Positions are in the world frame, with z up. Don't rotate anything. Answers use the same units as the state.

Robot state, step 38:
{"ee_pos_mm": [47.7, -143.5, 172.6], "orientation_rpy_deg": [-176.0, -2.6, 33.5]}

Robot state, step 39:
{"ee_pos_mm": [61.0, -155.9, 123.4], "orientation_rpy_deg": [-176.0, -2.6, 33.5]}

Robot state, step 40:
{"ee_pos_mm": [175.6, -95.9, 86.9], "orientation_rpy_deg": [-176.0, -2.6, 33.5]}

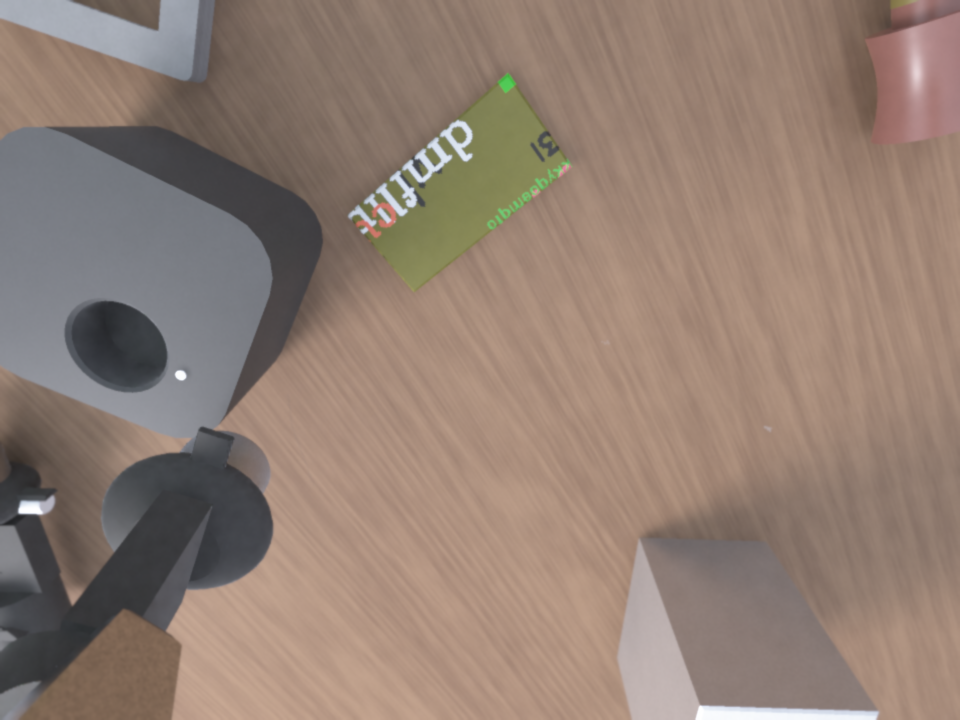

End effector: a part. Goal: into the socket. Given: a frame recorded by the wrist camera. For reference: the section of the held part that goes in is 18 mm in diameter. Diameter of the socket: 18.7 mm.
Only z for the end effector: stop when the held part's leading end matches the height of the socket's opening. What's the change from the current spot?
[0.0, 0.0, -5.8]
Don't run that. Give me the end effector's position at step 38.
[47.7, -143.5, 172.6]
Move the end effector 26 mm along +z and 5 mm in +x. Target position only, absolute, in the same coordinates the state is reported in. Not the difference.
[180.6, -95.9, 112.9]
